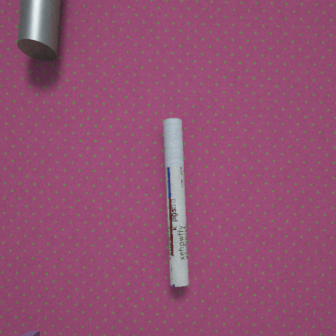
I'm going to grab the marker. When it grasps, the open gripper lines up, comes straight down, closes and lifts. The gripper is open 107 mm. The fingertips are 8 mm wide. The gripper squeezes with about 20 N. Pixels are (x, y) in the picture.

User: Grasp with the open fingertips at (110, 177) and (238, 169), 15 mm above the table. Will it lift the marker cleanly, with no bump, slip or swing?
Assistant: No.
